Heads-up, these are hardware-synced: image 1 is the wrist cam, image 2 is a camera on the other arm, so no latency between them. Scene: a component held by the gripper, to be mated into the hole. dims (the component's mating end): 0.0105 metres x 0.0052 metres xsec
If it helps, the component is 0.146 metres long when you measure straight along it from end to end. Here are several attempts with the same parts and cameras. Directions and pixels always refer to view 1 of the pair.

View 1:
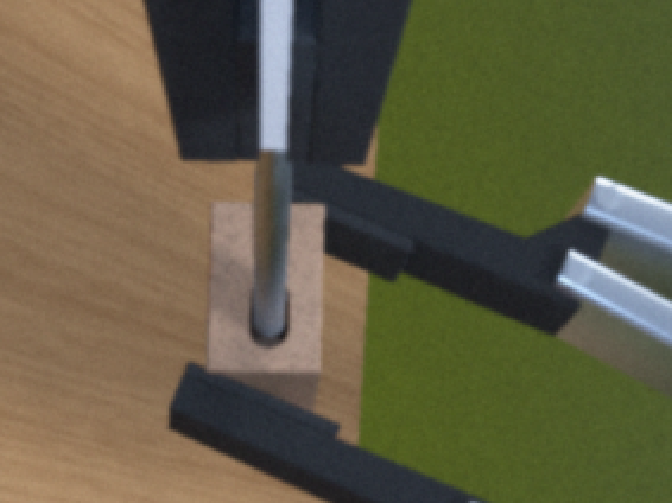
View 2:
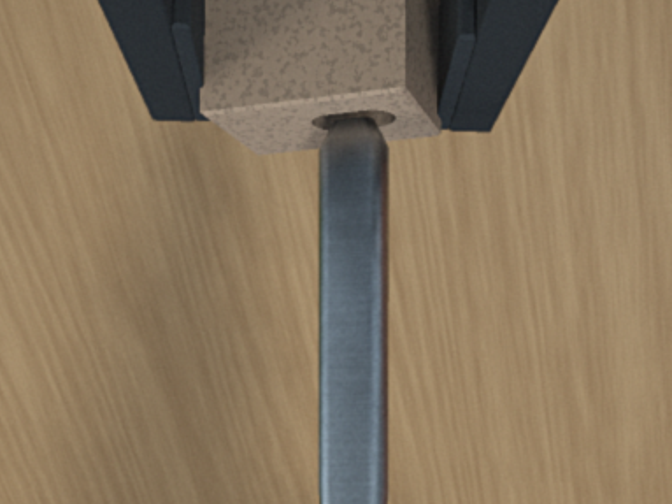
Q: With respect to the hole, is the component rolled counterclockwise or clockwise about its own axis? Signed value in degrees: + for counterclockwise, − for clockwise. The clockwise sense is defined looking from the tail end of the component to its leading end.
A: 0
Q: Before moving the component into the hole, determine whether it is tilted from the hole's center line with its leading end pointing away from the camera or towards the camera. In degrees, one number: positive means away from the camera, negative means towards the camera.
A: 0
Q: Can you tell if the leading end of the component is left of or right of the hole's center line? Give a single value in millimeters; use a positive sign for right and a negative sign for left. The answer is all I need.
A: 0.0
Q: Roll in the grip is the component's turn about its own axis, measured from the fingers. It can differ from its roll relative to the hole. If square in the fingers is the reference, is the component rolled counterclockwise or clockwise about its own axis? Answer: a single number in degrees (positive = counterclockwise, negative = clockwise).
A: 0
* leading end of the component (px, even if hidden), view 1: (269, 313)
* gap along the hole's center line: 0.1 mm

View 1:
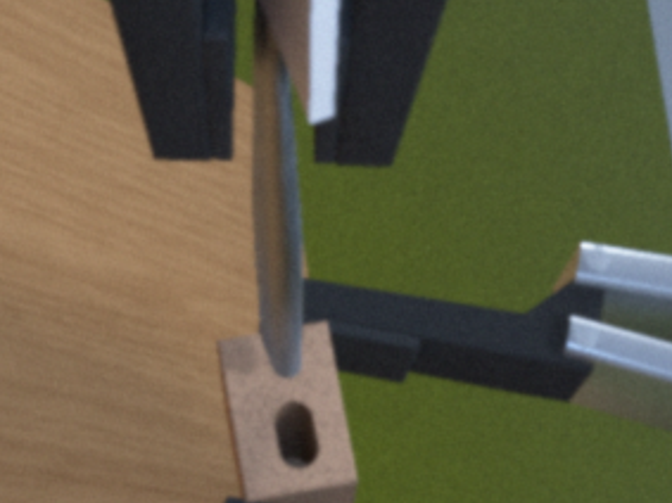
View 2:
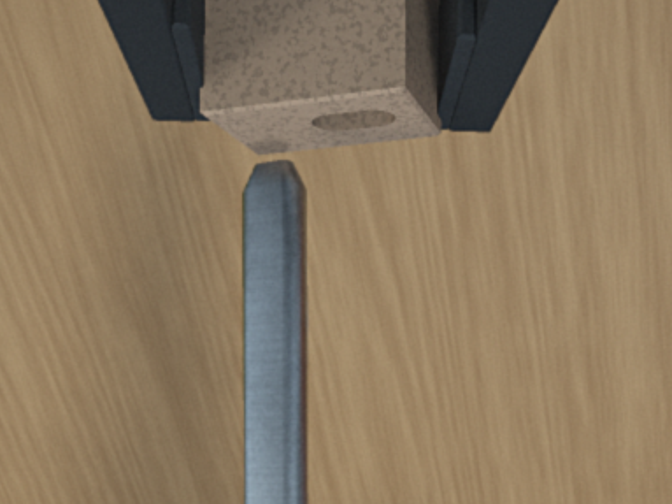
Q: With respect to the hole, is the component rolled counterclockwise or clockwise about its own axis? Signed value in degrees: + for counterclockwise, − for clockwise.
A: 11
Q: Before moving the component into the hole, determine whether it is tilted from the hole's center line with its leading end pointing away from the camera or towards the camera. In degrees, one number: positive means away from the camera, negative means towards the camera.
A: 0
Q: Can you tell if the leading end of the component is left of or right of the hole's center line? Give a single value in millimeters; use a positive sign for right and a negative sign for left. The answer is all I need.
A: -2.7
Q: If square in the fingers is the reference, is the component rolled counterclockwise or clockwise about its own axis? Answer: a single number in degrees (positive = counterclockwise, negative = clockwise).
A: 22
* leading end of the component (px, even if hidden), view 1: (281, 358)
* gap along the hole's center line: 4.9 mm

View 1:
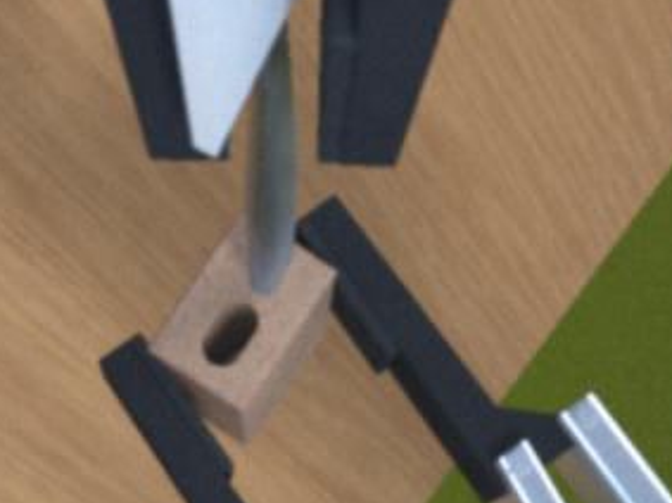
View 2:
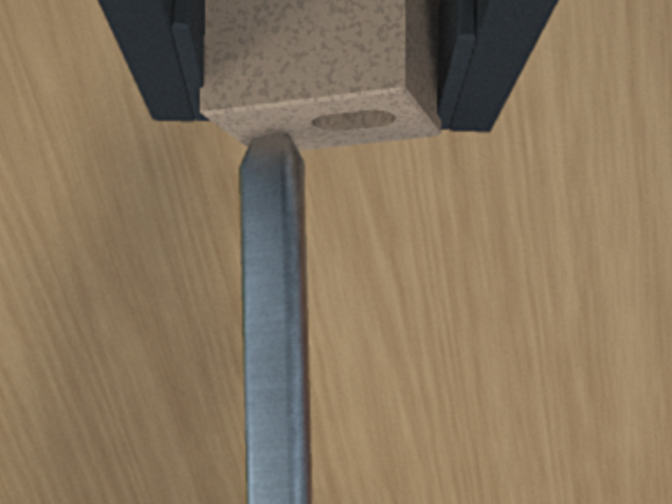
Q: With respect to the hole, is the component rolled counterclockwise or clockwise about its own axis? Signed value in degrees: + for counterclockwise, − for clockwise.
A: 7
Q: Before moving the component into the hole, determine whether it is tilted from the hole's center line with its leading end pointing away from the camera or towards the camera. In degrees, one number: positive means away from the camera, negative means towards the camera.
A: 3
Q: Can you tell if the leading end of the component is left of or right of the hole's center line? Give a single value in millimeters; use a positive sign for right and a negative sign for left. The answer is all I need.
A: 8.1
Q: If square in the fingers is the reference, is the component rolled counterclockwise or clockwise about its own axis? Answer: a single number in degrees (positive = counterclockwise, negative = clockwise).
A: -25
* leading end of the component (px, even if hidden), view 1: (271, 272)
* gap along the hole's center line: 1.3 mm

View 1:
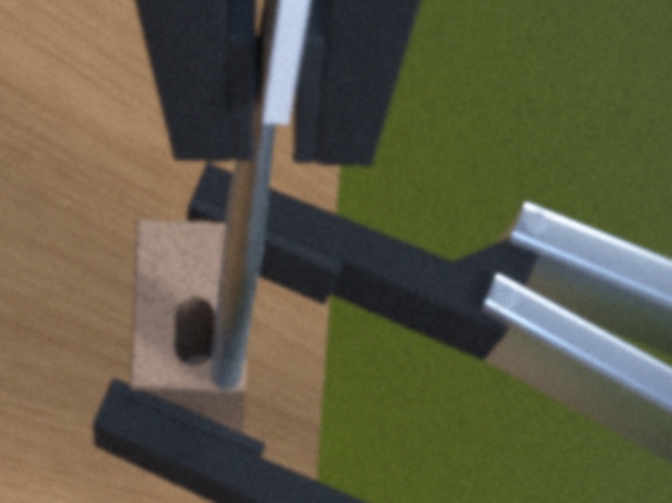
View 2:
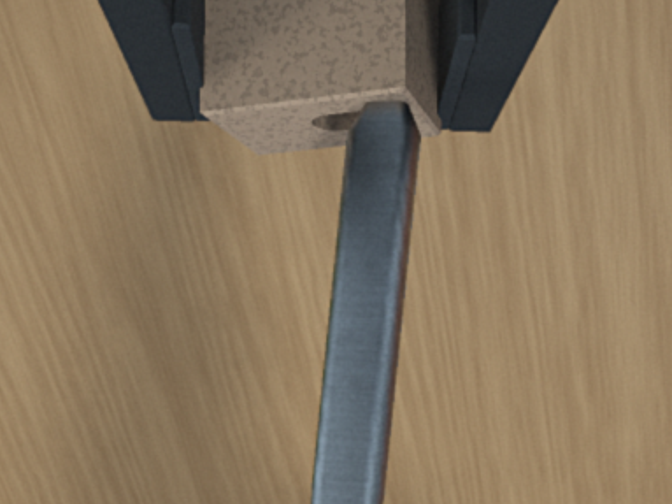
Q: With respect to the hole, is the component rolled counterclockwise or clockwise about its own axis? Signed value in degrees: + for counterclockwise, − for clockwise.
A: 1
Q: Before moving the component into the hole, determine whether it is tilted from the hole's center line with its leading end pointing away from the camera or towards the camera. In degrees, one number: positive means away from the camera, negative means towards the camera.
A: -5
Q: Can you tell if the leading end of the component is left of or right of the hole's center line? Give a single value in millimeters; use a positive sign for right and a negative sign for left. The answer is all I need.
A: 5.0
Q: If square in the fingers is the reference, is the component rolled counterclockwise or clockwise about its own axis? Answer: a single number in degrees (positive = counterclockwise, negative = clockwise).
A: 0
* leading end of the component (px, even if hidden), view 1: (225, 369)
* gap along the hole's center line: 0.4 mm

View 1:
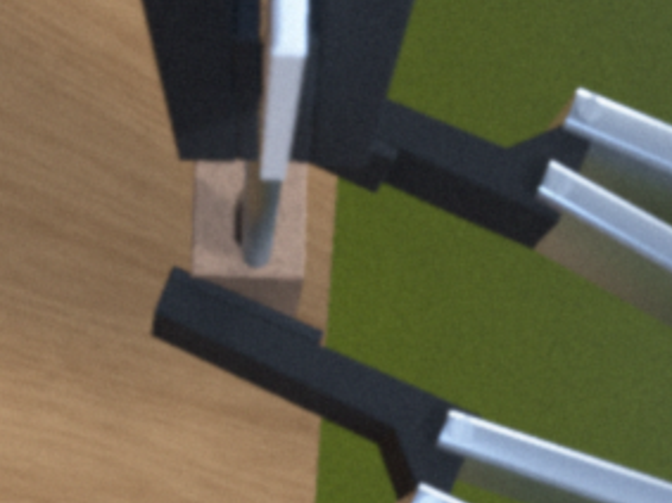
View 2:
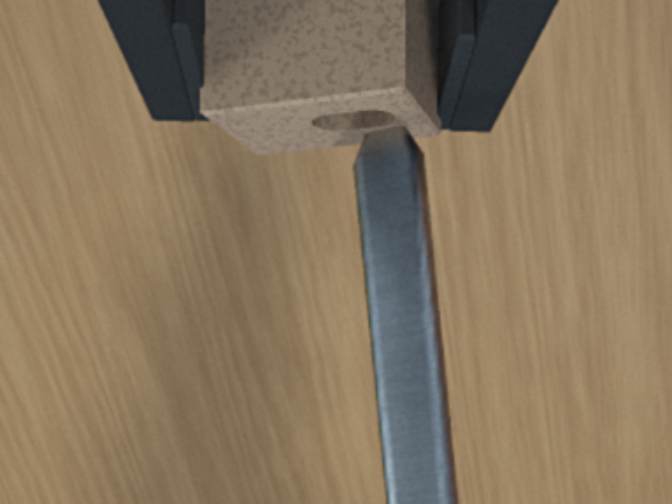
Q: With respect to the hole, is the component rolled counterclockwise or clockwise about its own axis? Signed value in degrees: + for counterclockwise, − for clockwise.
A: 0
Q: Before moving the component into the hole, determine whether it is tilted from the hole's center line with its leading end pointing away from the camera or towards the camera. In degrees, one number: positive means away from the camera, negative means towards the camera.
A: 6
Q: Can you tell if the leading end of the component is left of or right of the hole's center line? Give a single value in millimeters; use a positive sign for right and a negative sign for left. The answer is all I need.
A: 0.7
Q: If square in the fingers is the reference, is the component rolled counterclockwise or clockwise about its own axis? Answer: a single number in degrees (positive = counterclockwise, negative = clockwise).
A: 0
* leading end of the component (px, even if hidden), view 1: (256, 242)
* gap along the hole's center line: 2.3 mm
